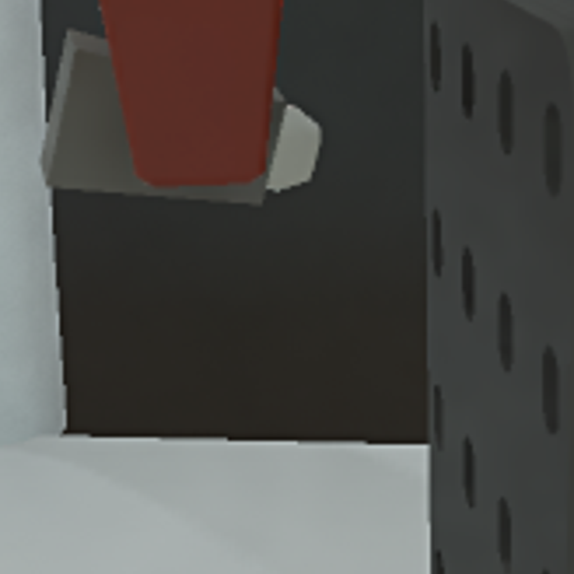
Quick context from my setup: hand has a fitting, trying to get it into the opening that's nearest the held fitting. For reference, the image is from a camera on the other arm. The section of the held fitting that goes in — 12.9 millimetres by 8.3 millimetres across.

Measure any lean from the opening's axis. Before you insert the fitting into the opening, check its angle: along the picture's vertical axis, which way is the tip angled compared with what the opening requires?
Down

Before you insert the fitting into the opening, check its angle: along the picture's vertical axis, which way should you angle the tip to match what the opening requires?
Up

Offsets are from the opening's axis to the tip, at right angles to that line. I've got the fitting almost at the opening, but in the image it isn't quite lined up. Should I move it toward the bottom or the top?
top

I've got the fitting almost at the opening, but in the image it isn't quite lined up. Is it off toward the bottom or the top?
bottom

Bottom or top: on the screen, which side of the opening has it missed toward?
bottom

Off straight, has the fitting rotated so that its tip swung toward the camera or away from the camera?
Away from the camera

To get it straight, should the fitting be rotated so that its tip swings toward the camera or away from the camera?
Toward the camera

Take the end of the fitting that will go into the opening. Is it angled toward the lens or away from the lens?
Away from the lens
